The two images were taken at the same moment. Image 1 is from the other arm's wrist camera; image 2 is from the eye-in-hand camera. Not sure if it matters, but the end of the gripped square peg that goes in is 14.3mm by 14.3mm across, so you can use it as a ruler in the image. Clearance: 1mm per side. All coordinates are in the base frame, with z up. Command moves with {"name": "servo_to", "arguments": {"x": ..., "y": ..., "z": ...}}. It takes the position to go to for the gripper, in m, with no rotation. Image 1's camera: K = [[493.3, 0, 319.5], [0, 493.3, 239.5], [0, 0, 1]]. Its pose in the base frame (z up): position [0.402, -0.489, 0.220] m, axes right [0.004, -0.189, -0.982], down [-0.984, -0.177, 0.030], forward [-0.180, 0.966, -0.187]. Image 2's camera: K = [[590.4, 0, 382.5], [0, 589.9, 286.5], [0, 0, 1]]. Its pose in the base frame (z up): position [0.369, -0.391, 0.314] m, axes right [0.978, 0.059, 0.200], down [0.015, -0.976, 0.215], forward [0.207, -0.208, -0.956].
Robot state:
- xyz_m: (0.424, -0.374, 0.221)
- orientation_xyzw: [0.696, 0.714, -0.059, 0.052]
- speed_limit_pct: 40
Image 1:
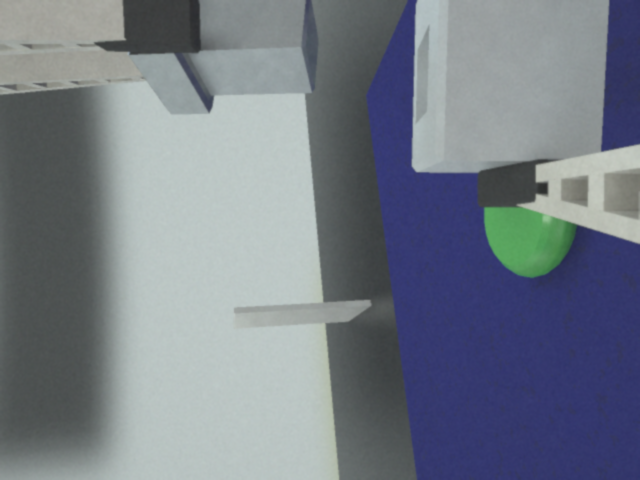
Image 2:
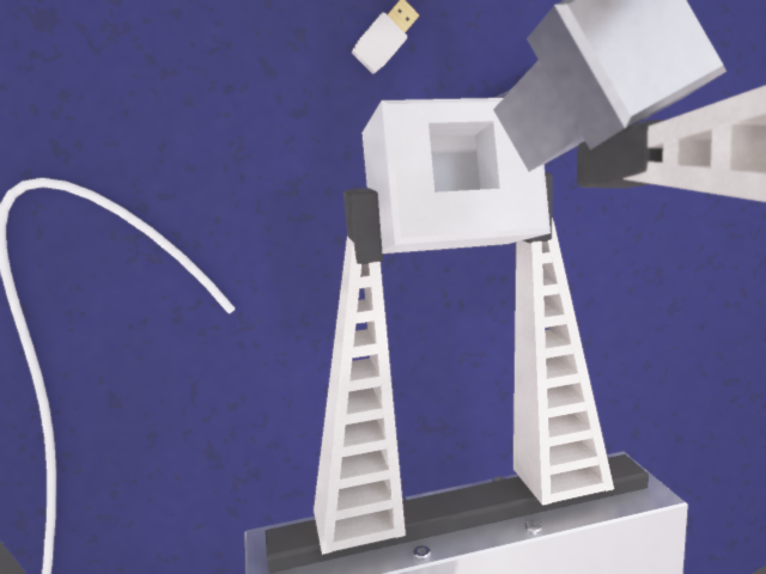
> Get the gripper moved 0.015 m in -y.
{"name": "servo_to", "arguments": {"x": 0.424, "y": -0.389, "z": 0.221}}
